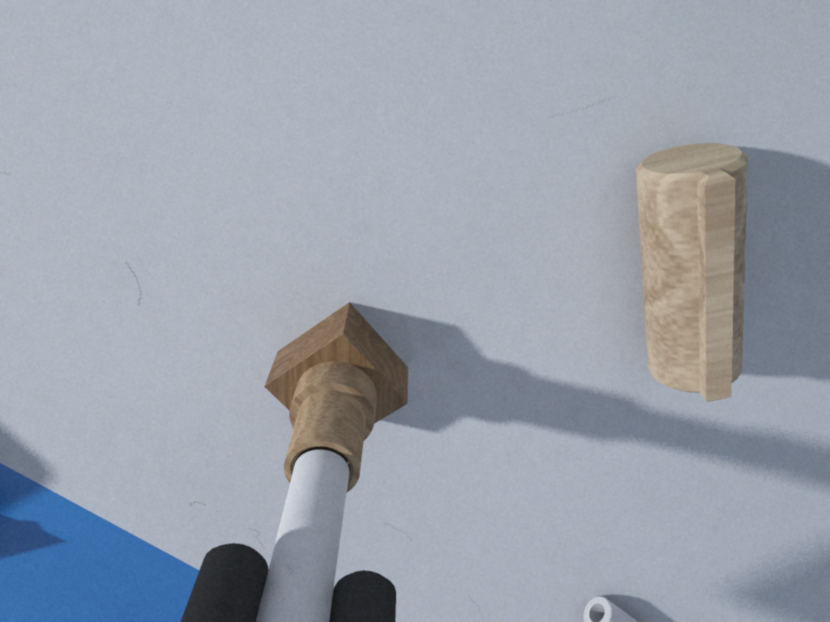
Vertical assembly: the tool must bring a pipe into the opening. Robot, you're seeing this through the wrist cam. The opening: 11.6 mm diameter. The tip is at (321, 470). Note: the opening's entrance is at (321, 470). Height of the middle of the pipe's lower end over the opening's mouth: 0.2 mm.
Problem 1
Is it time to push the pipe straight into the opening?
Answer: Yes. It's lined up and straight, so push it straight in.
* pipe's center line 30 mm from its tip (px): (296, 601)
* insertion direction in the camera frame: [0.00, -0.47, 0.88]
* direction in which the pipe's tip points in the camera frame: [0.00, -0.47, 0.88]
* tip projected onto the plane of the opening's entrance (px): (321, 470)
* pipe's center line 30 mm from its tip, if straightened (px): (296, 601)
